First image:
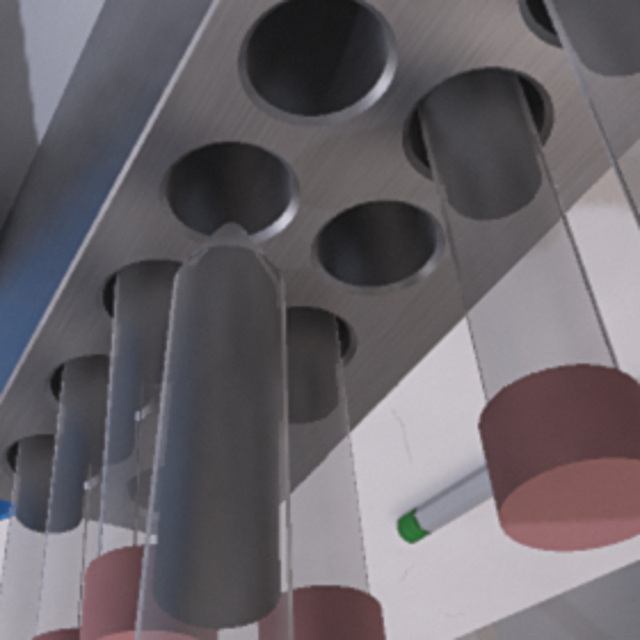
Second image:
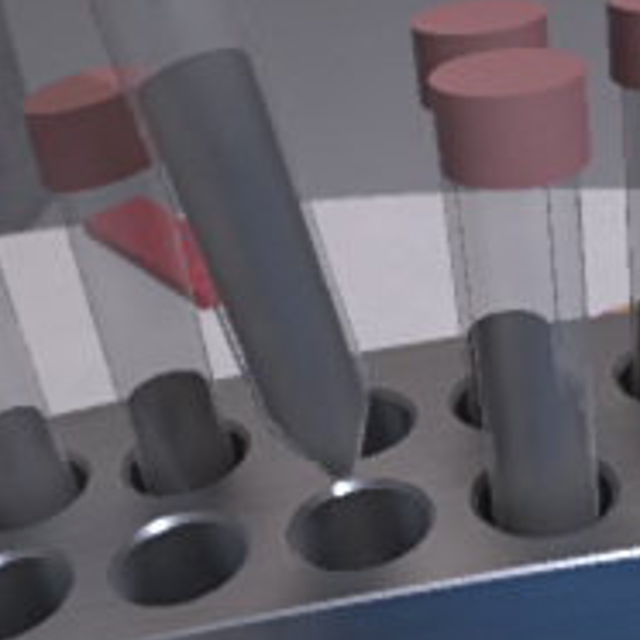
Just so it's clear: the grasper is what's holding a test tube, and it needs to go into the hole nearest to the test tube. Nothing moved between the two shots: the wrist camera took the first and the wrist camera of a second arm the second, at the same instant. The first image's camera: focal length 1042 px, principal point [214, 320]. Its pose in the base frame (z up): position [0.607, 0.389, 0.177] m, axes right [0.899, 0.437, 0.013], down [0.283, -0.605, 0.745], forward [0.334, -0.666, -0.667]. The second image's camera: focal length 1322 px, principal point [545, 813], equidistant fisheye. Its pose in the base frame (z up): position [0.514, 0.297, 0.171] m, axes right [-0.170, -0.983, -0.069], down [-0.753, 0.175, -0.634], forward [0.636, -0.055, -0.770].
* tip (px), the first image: [231, 233]
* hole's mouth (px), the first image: [229, 196]
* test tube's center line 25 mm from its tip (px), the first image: [226, 359]
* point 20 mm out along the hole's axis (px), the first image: [233, 303]
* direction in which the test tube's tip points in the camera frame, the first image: [0.04, -0.63, 0.77]
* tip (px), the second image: [343, 473]
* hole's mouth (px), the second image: [360, 522]
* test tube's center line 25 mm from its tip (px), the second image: [283, 317]
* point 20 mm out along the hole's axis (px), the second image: [333, 392]
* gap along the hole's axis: 8.2 mm
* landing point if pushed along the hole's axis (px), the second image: [354, 525]
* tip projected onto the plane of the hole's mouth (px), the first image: [229, 192]
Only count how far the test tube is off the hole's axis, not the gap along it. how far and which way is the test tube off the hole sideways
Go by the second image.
0.8 mm left
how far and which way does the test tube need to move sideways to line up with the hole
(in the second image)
0.8 mm right
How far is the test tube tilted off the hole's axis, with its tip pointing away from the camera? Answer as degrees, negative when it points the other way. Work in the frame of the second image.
6
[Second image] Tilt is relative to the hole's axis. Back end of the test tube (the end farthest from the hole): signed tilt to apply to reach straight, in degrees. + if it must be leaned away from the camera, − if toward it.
6°
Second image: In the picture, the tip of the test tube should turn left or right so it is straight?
left
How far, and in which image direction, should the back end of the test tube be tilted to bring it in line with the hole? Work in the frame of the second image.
7° to the right
